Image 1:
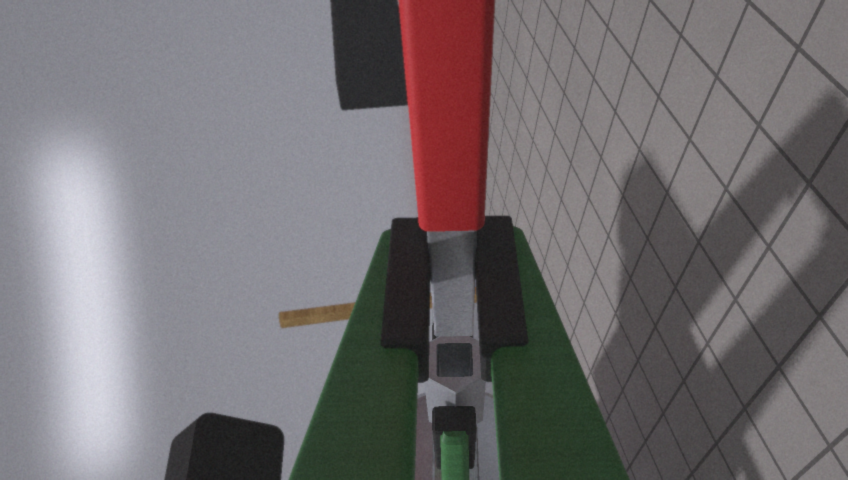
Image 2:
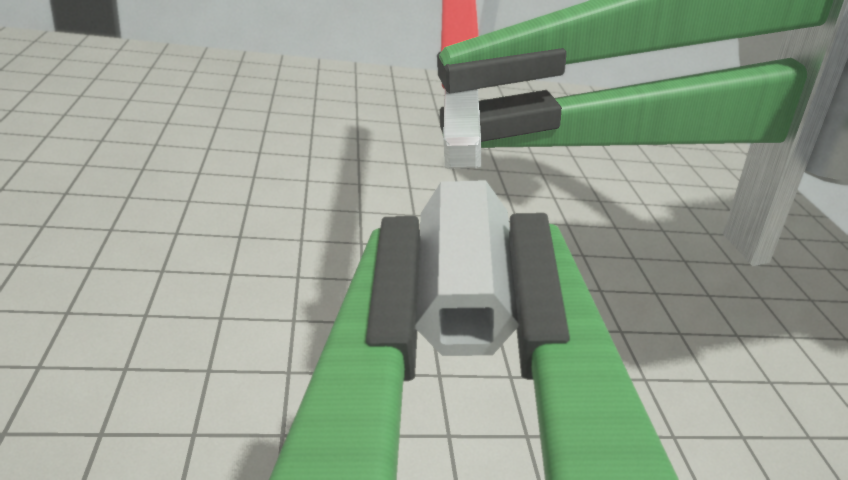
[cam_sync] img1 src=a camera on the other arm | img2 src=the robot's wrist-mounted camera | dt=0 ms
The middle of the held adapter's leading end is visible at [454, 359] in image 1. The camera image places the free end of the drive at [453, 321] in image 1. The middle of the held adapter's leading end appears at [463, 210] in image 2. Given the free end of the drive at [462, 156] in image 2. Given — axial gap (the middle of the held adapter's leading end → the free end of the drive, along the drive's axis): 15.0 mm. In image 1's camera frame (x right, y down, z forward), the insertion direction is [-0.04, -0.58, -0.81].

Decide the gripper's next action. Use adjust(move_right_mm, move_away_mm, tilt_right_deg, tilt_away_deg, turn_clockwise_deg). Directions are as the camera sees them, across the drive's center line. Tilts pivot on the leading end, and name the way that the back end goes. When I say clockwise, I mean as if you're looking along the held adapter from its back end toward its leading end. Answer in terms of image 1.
adjust(0.0, 0.0, 0, 0, 0)
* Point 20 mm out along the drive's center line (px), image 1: [454, 370]
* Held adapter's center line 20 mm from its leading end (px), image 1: [455, 399]
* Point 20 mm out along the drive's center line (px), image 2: [464, 231]
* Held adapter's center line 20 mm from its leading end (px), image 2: [466, 305]
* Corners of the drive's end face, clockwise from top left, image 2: [446, 143], [478, 142], [478, 168], [447, 169]
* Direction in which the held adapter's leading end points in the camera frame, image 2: [0.02, -0.64, 0.77]
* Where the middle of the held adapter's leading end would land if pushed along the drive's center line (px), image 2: [462, 156]
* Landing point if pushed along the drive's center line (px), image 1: [453, 321]
